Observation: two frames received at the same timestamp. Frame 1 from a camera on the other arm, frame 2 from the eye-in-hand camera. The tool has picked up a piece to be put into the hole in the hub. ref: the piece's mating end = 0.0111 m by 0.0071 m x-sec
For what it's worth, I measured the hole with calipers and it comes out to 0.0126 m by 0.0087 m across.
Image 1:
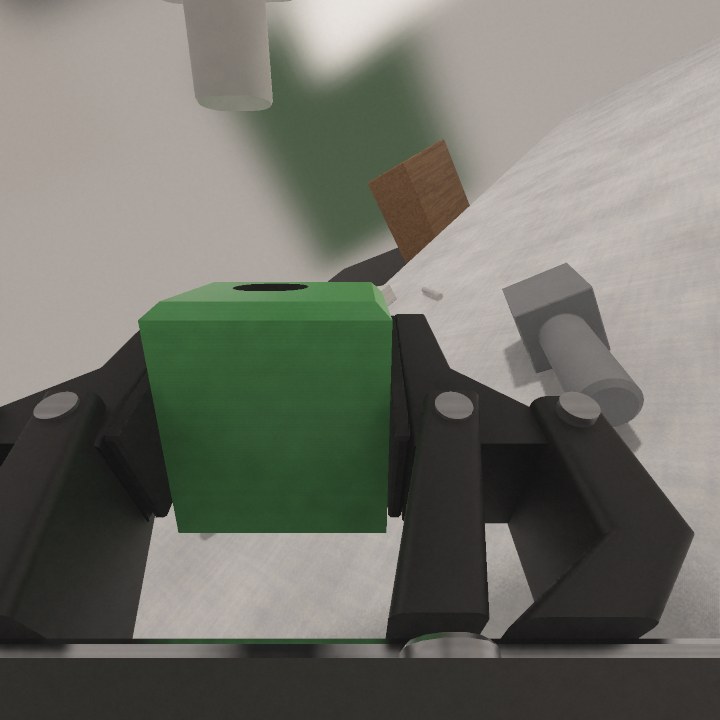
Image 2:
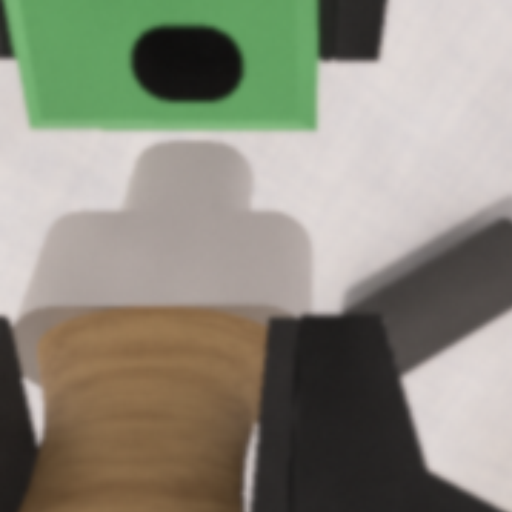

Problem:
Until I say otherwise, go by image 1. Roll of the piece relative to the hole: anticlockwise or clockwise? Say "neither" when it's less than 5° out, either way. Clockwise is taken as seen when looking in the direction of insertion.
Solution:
neither

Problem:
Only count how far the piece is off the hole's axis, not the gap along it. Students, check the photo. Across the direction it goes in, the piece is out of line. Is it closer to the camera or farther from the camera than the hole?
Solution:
Farther

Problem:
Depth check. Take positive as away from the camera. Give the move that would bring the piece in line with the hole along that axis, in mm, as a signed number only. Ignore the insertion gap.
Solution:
-1.0

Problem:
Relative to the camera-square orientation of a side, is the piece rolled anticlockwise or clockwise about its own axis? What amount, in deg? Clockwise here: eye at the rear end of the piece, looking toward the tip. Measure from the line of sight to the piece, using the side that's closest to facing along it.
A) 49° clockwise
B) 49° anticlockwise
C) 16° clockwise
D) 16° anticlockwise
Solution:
C

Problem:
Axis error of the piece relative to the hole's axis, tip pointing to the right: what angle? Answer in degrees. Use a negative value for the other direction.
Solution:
1
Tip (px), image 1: [235, 103]
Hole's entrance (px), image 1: [271, 287]
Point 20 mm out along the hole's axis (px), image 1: [261, 154]
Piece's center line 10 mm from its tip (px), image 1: [226, 20]
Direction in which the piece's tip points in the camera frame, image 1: [0.02, 0.95, 0.31]
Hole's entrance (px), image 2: [187, 64]
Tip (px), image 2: [193, 175]
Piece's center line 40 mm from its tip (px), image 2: [142, 464]
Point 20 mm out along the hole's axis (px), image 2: [165, 141]
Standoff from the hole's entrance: 26.8 mm
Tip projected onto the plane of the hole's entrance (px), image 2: [217, 66]
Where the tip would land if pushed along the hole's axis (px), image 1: [251, 286]
